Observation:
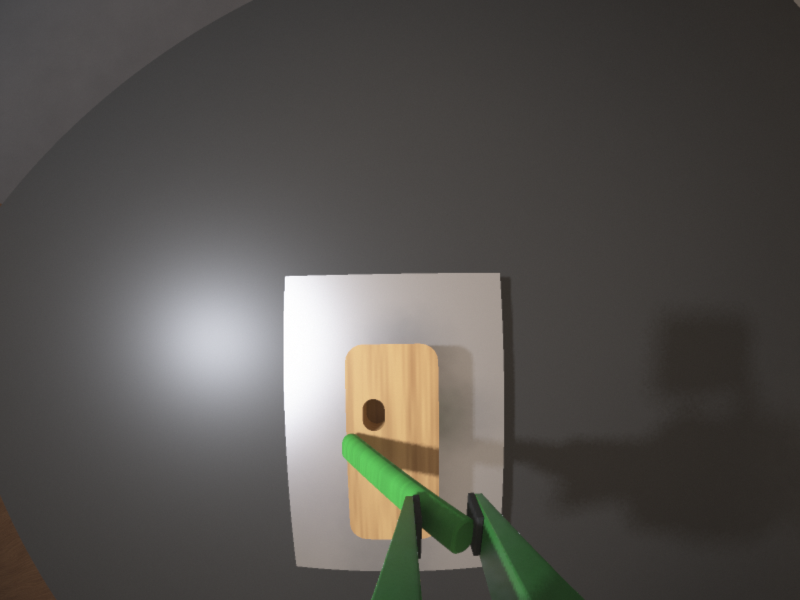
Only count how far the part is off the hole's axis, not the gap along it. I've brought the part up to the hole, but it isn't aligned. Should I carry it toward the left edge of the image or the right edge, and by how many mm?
The right edge, 10 mm

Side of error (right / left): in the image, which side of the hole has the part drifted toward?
Left

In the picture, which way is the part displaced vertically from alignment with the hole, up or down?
Down

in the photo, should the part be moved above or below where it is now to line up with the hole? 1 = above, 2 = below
1

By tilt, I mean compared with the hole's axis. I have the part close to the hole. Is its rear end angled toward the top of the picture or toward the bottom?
Bottom

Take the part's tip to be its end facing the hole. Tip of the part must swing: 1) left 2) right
2
